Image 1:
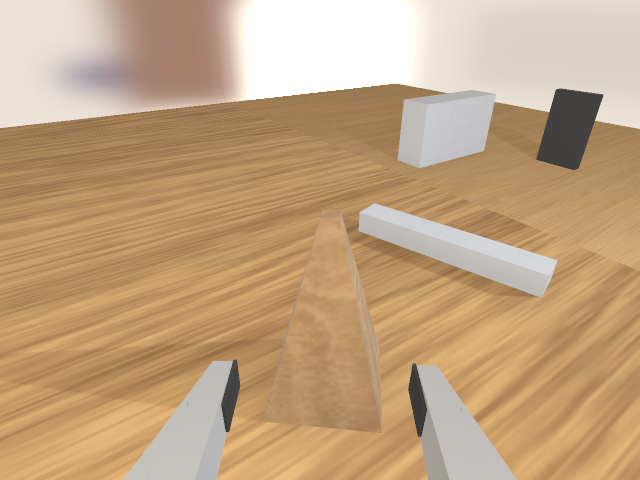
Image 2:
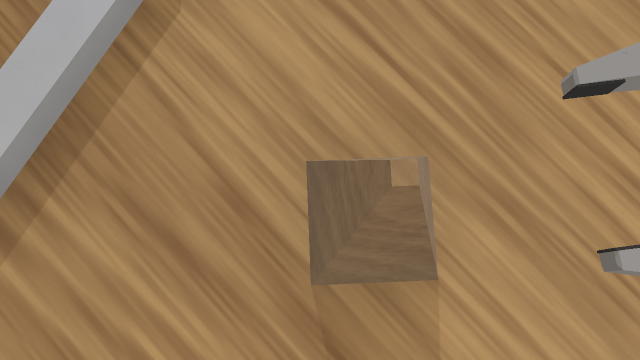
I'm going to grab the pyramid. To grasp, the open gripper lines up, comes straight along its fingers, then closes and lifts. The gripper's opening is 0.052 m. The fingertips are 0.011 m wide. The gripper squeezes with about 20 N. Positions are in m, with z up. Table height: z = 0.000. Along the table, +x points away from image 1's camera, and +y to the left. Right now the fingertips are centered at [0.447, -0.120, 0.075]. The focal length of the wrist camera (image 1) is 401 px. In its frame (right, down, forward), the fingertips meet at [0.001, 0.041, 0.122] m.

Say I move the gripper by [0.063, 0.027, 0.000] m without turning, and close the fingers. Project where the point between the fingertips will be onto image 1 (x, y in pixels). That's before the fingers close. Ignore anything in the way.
[260, 261]

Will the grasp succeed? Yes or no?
No
